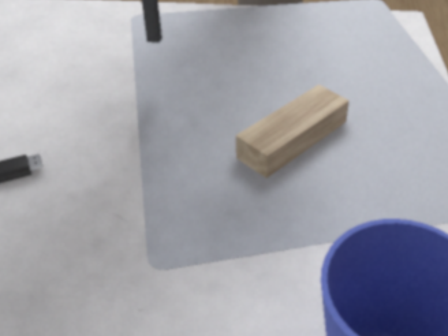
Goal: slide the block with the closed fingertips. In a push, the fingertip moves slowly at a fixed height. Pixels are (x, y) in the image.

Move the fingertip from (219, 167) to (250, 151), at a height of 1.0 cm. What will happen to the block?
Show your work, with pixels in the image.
In the image, it goes mostly right.
The center of mass is at (294, 128).
The push's line passes through the center of mass.
Pushing right, through the center of mass, slides it with almost no turn.
Answer: It slides along with almost no turn.
